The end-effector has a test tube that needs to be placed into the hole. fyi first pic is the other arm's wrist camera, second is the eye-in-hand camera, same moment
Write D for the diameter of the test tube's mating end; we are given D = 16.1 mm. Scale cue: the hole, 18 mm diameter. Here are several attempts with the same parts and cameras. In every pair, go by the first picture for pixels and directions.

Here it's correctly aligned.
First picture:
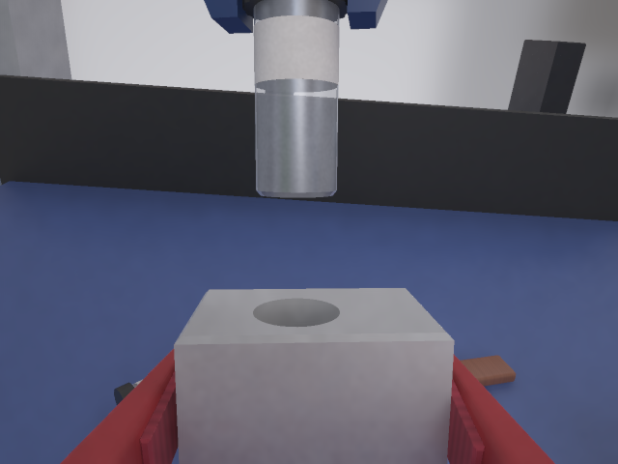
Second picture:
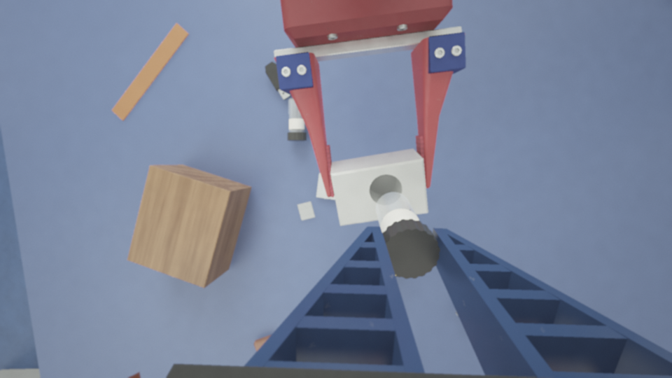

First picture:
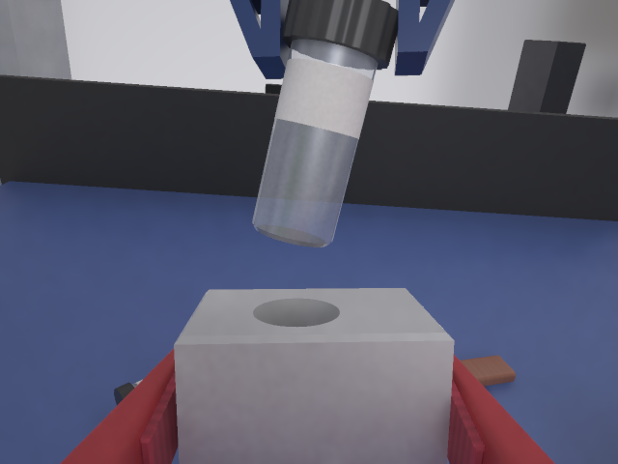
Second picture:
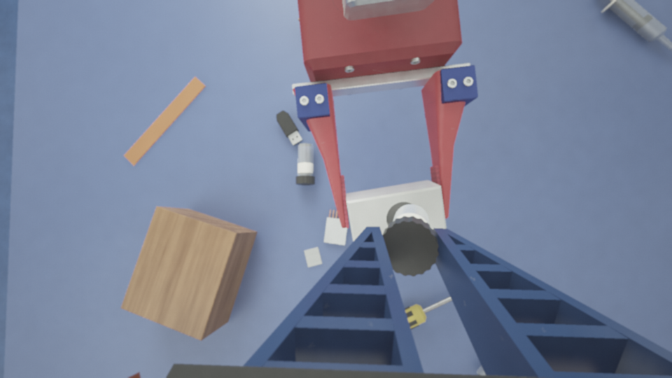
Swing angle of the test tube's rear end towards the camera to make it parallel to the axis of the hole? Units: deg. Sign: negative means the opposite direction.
-2
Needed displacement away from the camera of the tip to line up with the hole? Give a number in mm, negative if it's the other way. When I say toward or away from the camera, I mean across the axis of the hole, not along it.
3
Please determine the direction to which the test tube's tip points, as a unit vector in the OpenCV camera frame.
[-0.23, 0.95, 0.18]
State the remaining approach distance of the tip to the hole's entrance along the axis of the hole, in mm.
16 mm

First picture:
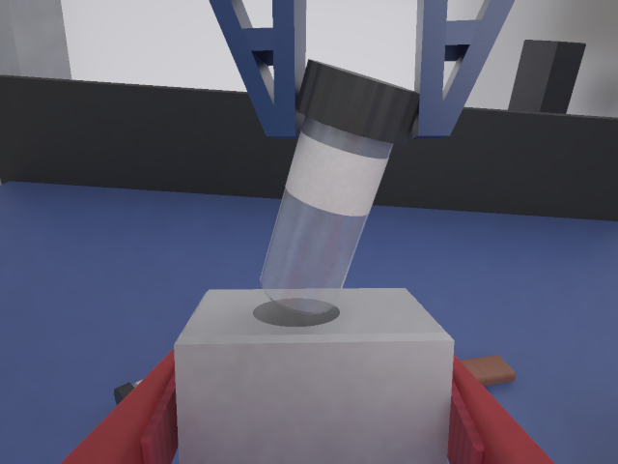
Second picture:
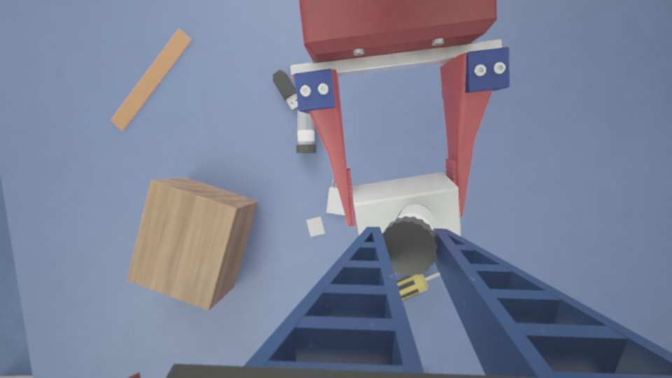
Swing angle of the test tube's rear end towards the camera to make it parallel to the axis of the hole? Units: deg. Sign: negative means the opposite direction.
-13
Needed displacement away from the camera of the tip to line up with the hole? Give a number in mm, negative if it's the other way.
3
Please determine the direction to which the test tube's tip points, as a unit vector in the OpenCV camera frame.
[-0.28, 0.89, 0.36]
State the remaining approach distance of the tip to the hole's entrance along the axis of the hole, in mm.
5 mm

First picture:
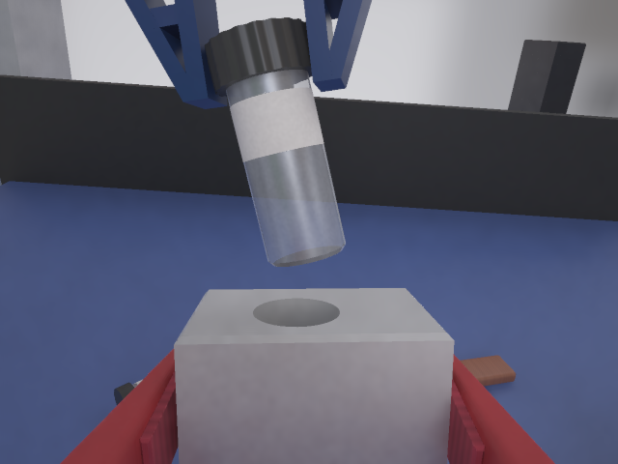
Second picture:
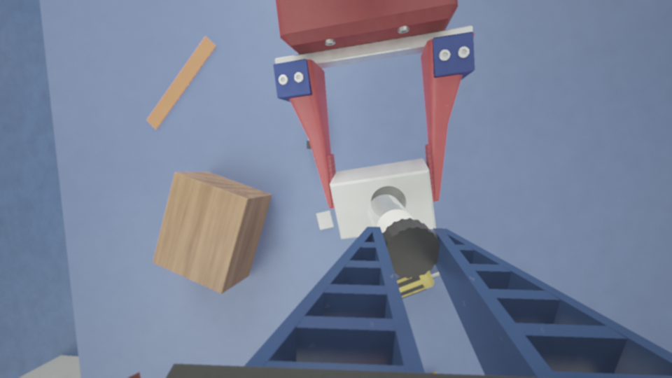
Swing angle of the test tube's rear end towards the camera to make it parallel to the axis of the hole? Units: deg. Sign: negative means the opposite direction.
1
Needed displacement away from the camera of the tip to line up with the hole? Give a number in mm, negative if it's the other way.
1
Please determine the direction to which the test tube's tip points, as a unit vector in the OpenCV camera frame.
[0.22, 0.96, 0.14]
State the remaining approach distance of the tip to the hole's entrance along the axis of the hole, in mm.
12 mm

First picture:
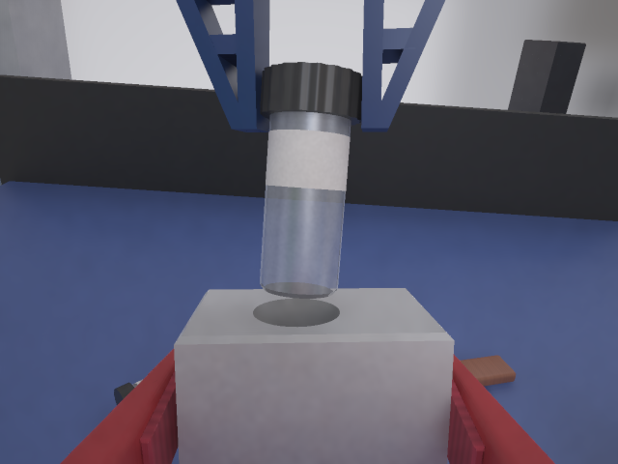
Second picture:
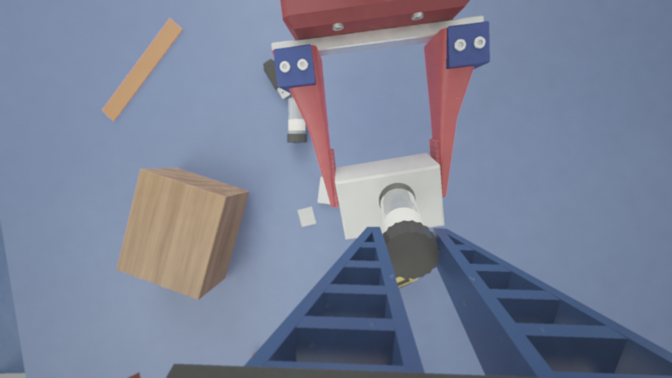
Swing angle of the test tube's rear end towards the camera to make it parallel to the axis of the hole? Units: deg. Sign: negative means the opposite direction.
3
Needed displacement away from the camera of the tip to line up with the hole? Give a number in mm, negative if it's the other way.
0
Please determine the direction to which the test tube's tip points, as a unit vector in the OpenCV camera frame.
[-0.07, 0.99, 0.10]
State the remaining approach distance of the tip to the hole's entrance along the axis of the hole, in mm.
5 mm

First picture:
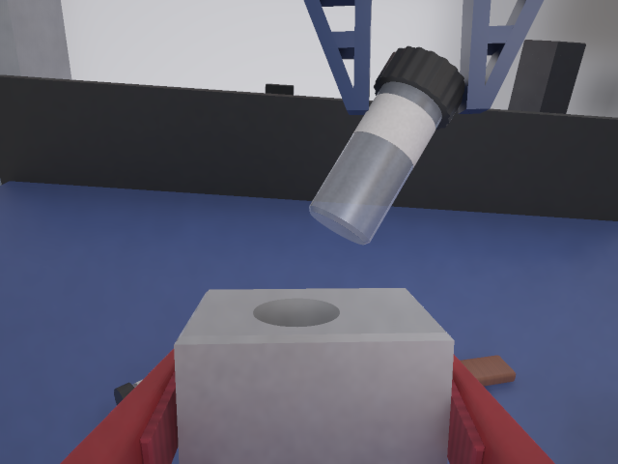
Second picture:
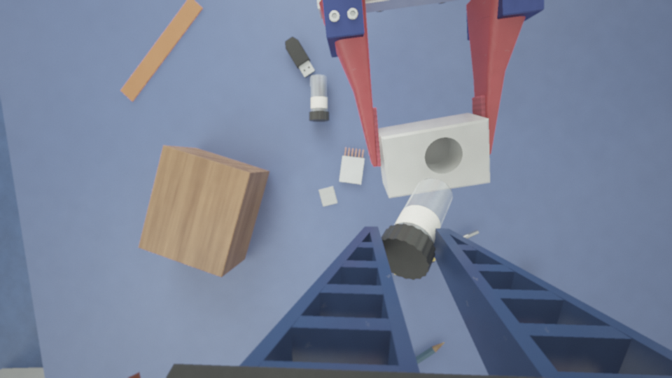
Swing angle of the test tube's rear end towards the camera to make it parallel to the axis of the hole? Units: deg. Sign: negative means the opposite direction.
17
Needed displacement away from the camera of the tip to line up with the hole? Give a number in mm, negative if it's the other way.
-12
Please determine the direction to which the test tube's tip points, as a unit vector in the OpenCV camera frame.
[-0.51, 0.85, -0.11]
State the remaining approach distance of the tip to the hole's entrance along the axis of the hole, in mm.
16 mm
